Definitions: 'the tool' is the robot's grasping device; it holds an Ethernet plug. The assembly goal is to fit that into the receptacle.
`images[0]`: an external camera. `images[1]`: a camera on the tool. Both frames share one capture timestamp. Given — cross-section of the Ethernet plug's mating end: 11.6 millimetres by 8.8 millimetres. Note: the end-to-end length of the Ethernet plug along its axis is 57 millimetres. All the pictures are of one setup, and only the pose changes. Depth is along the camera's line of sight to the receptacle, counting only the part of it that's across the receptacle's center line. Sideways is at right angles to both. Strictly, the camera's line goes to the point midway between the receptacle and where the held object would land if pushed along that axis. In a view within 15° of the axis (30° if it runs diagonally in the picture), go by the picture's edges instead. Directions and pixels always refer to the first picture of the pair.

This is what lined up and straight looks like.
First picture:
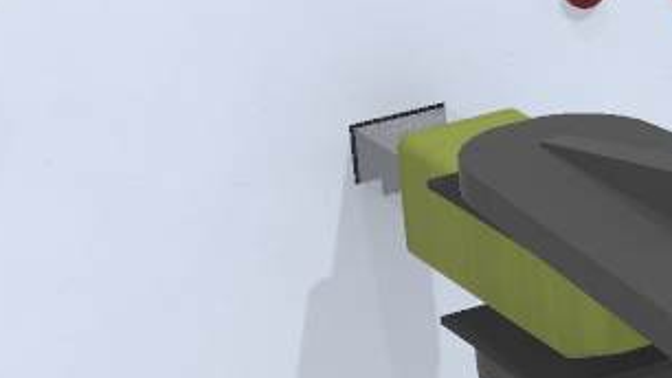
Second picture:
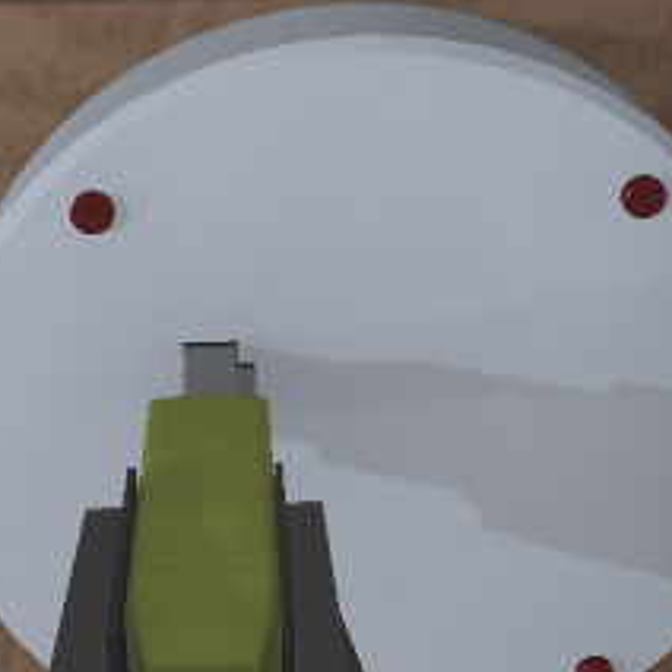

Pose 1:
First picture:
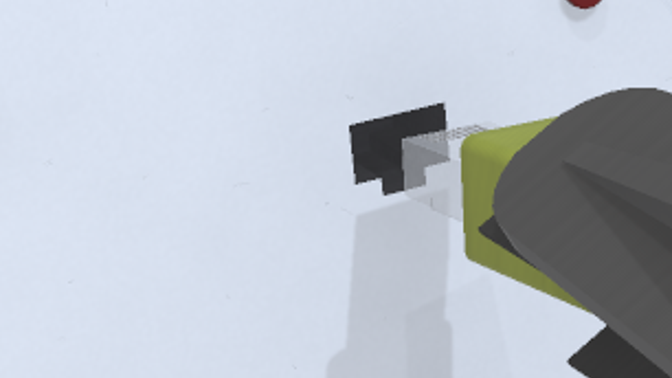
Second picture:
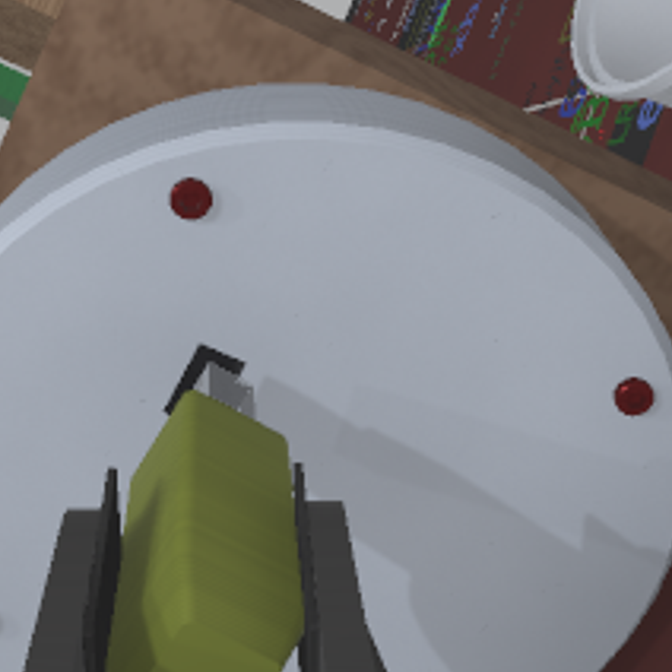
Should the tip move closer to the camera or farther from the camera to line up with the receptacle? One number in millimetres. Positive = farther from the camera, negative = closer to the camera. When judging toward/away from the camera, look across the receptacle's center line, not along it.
-1.5
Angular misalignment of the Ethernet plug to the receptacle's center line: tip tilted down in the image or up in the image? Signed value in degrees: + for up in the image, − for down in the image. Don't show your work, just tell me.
-5
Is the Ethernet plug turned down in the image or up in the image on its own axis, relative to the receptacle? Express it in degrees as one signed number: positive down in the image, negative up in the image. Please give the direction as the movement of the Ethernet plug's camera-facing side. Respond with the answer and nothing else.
-4
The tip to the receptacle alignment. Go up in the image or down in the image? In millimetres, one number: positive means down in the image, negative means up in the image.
1.3
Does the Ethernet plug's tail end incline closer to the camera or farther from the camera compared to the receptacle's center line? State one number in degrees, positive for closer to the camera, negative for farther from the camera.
-3
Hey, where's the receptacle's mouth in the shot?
[400, 143]
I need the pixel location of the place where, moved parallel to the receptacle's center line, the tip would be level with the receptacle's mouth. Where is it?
[415, 139]
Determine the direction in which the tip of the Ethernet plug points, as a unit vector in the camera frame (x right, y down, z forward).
[-0.59, -0.27, 0.76]

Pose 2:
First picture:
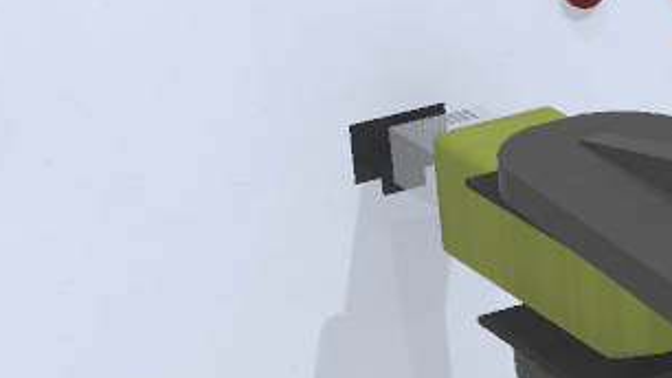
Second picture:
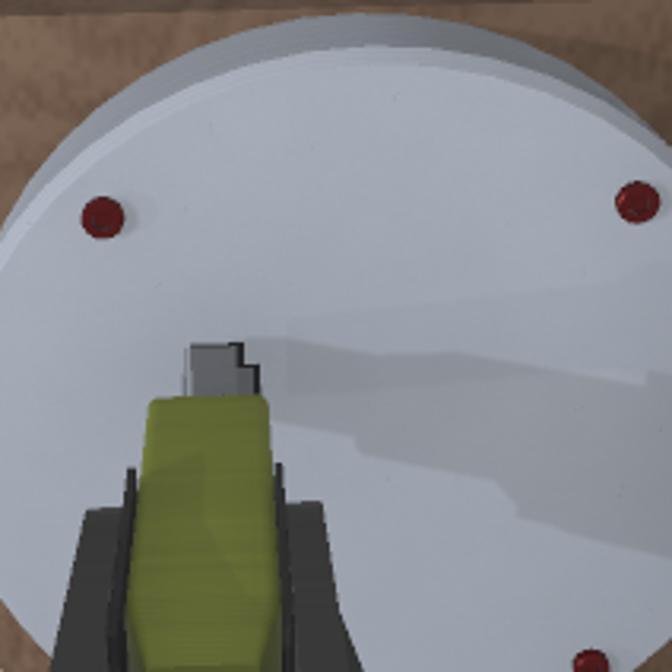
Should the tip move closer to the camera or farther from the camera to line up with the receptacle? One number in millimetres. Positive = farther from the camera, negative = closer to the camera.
-1.4
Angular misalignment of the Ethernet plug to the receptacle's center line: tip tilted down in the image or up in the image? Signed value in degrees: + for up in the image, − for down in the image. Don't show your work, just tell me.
0
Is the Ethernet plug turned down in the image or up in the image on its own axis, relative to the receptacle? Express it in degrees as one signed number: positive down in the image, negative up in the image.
0
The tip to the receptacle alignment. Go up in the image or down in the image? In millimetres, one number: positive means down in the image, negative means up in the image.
2.1
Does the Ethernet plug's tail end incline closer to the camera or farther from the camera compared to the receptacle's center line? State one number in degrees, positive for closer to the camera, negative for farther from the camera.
0
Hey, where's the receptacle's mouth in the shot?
[400, 143]
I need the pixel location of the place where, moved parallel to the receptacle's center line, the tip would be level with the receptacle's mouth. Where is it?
[418, 132]
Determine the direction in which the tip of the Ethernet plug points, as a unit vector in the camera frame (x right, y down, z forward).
[-0.52, -0.34, 0.79]
